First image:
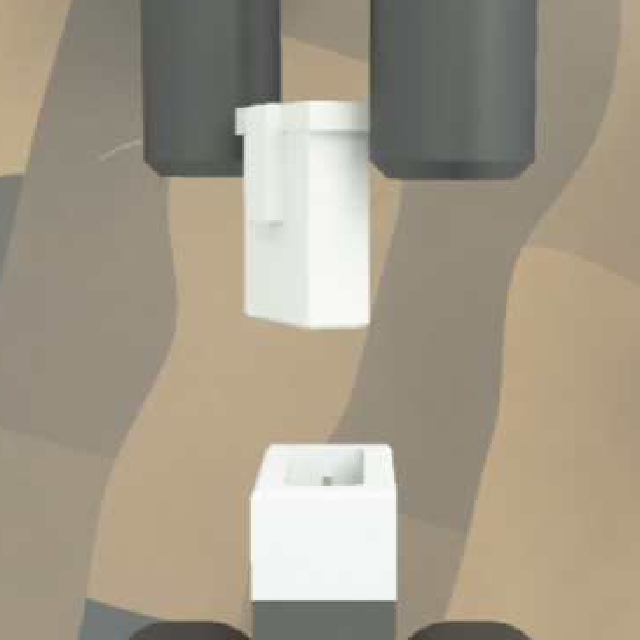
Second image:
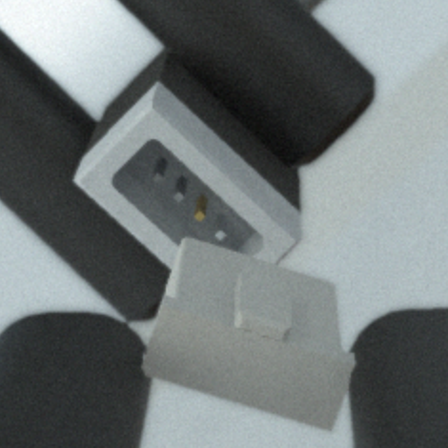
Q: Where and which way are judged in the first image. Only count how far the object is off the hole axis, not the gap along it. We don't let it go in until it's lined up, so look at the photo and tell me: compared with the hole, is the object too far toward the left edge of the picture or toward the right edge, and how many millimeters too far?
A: Toward the left edge, 2 mm
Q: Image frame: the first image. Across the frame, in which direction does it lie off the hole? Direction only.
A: left
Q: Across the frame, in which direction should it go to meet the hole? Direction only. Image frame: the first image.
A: right
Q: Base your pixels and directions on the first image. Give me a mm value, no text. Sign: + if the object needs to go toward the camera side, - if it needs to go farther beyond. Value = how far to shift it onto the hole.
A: 6
